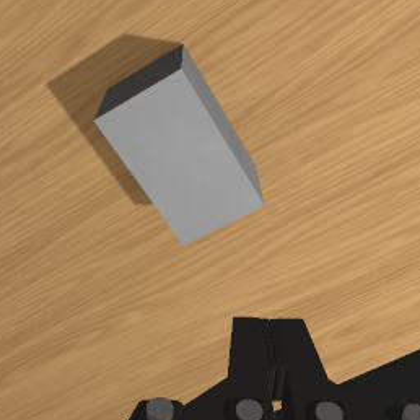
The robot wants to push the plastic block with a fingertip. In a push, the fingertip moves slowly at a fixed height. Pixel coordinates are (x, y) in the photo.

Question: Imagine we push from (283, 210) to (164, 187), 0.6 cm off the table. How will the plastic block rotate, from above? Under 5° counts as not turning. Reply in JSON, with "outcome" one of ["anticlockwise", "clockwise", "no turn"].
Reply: {"outcome": "clockwise"}
